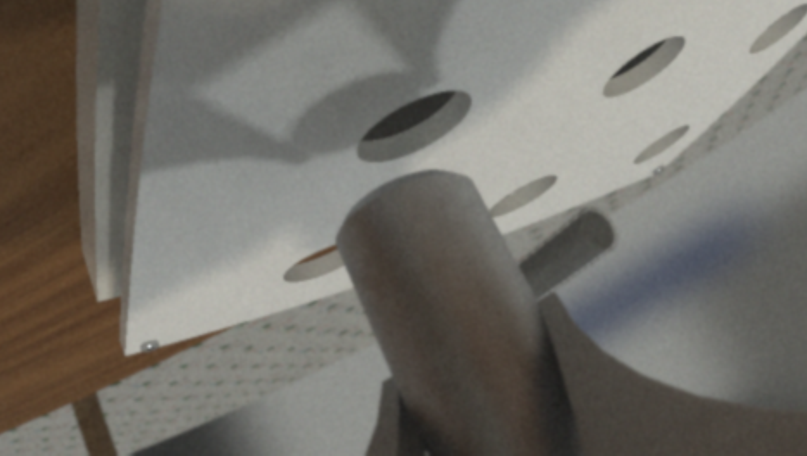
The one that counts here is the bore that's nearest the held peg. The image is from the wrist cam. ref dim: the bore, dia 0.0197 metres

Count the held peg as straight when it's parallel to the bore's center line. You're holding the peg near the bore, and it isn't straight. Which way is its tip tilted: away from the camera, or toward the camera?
away
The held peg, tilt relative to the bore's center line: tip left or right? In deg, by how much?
0.8° right
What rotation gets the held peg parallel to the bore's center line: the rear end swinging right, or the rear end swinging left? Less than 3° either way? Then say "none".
none
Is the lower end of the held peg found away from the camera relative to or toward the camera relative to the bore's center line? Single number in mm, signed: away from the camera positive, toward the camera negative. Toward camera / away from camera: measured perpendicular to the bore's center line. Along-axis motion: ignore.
-16
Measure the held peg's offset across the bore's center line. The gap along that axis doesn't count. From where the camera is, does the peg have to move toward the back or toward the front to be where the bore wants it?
back
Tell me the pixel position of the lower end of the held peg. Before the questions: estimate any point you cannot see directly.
[400, 203]
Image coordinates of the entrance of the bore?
[415, 128]
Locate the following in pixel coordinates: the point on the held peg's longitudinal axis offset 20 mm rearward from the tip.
[466, 342]
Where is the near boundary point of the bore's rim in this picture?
[405, 104]
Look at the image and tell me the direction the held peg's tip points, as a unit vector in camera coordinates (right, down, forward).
[-0.39, -0.73, 0.56]
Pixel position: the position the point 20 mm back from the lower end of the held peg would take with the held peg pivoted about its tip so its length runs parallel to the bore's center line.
[470, 343]
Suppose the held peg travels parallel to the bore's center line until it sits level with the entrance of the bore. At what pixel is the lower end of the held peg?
[354, 110]
